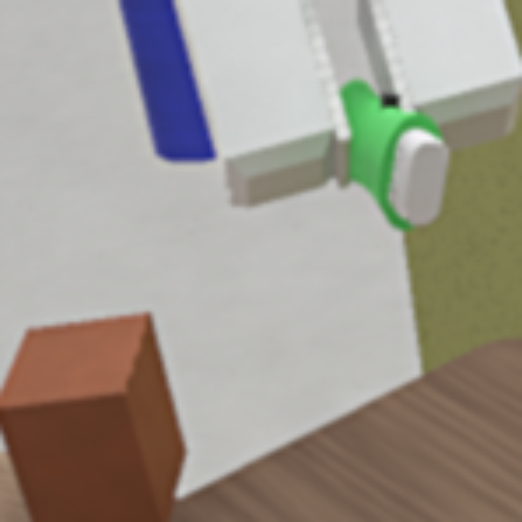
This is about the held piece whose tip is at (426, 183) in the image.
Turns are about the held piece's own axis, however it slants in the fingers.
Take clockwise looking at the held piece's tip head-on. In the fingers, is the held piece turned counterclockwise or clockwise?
Clockwise
